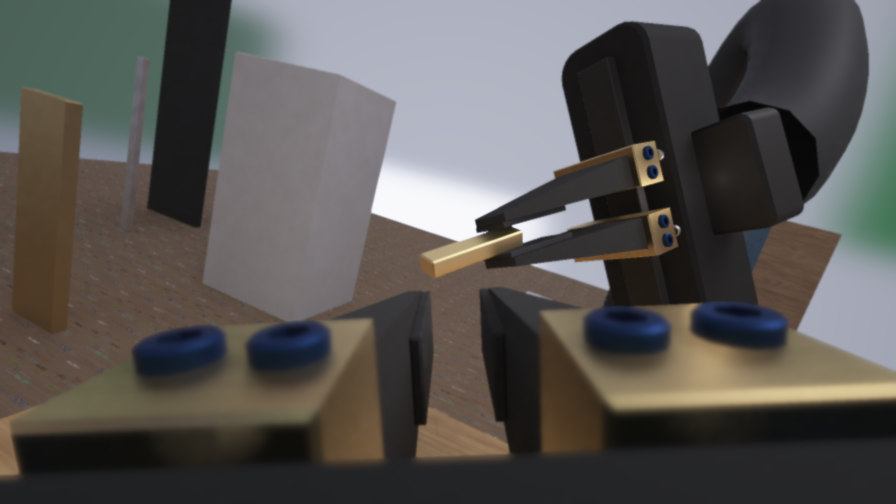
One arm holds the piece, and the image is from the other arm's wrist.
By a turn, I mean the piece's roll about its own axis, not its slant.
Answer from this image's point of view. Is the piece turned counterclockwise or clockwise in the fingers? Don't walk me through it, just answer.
Clockwise
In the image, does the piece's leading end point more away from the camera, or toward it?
Toward
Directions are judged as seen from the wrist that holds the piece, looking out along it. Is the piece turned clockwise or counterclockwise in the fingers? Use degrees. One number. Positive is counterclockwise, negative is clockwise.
+23.2
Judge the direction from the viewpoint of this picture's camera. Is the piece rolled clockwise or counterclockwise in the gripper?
Clockwise
